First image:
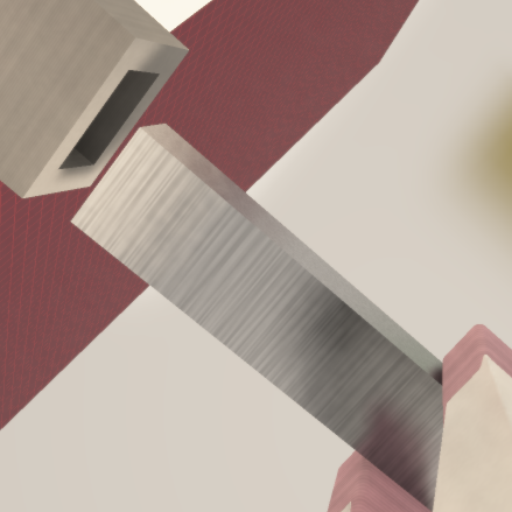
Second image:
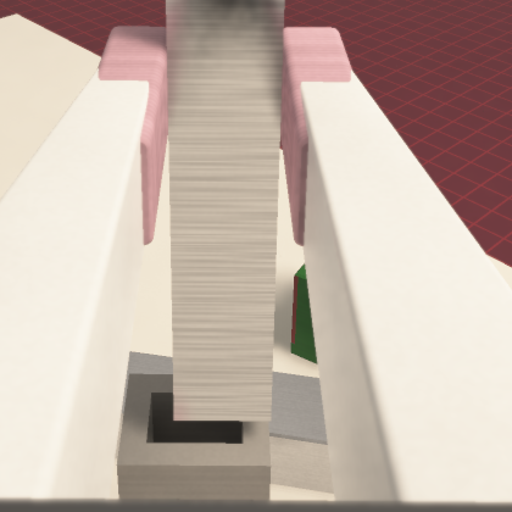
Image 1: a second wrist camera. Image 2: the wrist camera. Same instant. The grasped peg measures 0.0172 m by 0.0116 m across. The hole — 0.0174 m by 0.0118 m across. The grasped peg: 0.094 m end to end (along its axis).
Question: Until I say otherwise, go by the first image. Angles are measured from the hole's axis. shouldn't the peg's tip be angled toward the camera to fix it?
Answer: no
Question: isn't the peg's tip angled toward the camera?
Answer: yes
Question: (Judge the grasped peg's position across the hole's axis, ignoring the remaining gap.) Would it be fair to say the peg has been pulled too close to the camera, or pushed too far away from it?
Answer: pushed
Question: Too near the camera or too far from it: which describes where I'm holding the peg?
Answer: Too far from it.
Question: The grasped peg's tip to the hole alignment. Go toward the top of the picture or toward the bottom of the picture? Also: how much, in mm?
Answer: Up, 4.7 mm
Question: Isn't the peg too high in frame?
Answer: No
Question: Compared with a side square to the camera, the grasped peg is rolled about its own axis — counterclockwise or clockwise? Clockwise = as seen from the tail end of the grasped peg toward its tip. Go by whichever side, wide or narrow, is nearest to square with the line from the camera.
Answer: Counterclockwise
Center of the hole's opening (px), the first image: (110, 120)
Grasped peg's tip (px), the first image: (119, 171)
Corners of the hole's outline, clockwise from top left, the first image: (128, 69), (160, 73), (94, 164), (57, 169)
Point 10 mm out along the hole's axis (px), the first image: (166, 169)
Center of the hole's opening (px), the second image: (195, 417)
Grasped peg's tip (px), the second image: (222, 396)
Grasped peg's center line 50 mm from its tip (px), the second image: (224, 153)
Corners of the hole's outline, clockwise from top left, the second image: (151, 392), (242, 393), (243, 443), (146, 442)
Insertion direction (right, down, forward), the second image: [0.00, 0.91, 0.41]
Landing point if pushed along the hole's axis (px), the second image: (222, 417)
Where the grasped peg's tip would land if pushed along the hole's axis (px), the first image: (91, 147)
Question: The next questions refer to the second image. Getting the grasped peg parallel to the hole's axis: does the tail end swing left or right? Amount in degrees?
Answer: 0°
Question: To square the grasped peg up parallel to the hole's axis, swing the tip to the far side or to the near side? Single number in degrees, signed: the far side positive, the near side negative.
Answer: +3
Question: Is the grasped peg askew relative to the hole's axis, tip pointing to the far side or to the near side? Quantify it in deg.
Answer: Near side, 3°
